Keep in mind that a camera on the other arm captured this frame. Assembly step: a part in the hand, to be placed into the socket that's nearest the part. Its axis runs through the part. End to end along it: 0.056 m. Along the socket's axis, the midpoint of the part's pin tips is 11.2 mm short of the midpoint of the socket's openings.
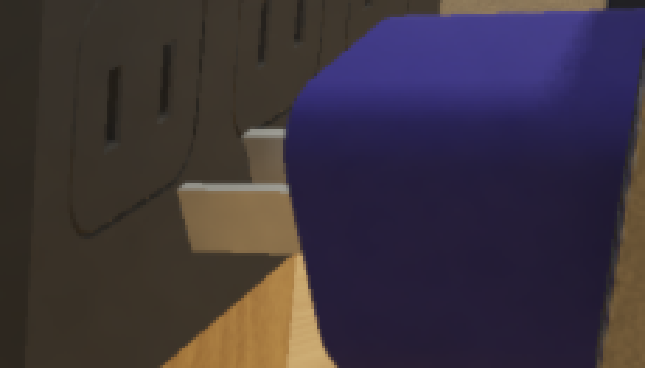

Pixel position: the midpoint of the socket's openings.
[141, 94]

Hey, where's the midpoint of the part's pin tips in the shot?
[218, 188]

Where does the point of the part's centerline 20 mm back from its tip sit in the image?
[403, 191]

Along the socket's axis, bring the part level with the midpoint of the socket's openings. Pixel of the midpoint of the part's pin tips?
[113, 168]

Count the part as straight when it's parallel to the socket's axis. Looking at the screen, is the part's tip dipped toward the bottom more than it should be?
Yes

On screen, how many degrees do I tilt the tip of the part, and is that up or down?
8.6°, up

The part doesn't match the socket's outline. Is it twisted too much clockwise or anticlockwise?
anticlockwise

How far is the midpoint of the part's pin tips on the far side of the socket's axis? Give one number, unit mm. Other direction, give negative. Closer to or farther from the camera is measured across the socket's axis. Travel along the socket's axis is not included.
-3.5

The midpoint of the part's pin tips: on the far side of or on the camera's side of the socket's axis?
camera's side

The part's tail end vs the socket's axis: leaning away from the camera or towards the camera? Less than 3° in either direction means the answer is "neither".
towards

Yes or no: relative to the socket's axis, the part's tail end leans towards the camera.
yes

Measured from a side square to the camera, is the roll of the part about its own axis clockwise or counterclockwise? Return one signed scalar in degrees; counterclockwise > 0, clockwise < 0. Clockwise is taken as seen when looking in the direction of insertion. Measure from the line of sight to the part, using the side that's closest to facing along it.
25.4
